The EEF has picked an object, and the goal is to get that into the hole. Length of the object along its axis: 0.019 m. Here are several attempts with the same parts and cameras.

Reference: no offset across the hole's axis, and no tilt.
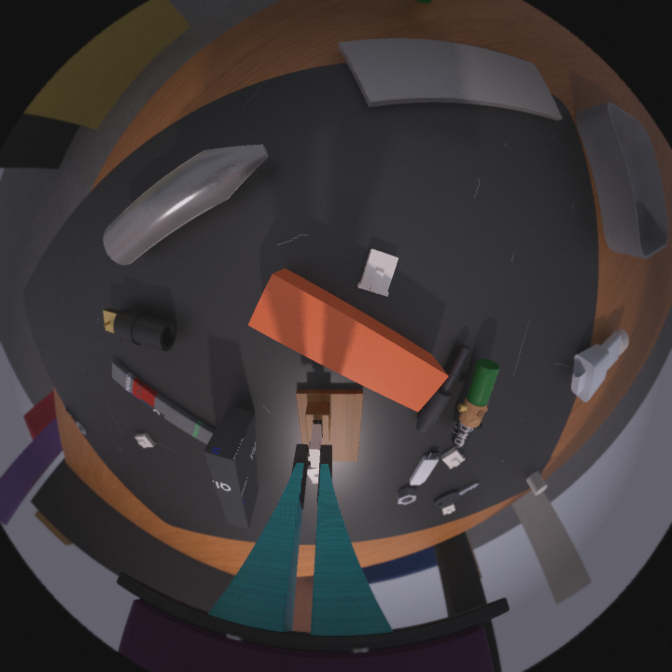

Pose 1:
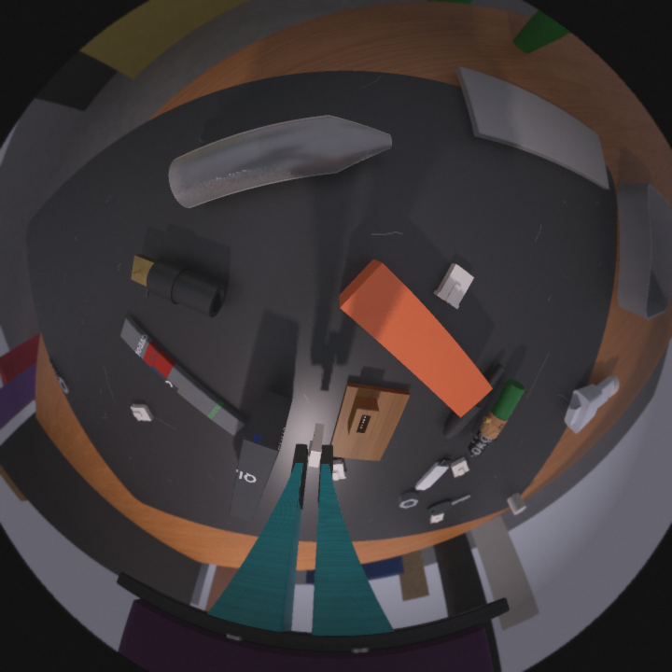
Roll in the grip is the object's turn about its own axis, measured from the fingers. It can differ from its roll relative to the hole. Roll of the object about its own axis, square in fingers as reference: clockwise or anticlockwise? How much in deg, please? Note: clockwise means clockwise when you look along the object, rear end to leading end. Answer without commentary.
10.0° clockwise
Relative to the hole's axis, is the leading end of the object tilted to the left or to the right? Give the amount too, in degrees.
2.9° right
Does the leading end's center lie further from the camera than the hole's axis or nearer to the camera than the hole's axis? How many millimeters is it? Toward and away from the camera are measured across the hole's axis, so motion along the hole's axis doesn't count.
1 mm further
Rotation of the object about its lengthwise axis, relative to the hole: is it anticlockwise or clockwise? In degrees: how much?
1.2° anticlockwise
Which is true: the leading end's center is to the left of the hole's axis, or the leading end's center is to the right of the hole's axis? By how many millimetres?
25 mm left
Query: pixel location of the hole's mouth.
(363, 424)
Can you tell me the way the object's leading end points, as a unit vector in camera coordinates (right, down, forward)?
[0.05, -0.45, 0.89]

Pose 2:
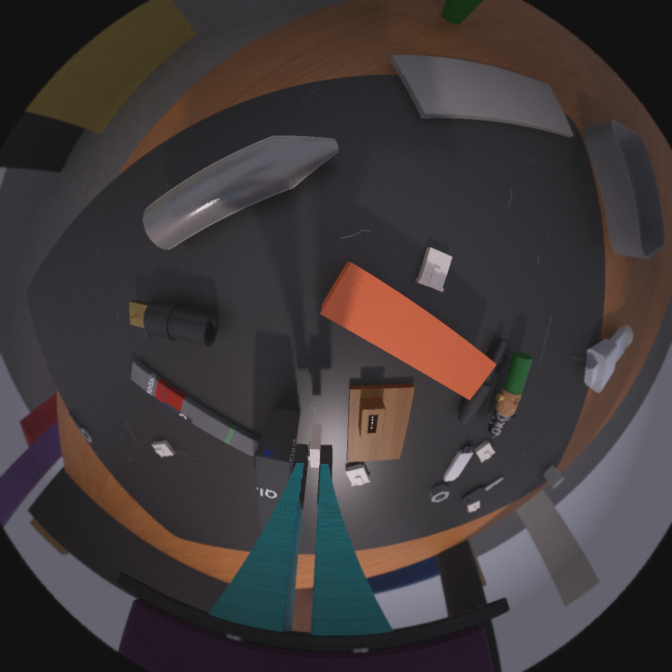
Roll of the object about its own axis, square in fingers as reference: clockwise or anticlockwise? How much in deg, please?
1.8° clockwise
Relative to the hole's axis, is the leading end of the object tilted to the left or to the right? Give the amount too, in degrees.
0.3° right
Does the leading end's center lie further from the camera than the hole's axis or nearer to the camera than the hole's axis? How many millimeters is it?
1 mm further
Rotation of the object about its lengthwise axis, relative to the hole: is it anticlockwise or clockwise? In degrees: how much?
1.8° clockwise
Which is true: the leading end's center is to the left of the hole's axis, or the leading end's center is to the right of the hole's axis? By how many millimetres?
31 mm left
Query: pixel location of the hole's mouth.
(372, 424)
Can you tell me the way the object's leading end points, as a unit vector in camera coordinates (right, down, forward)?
[-0.01, -0.36, 0.93]
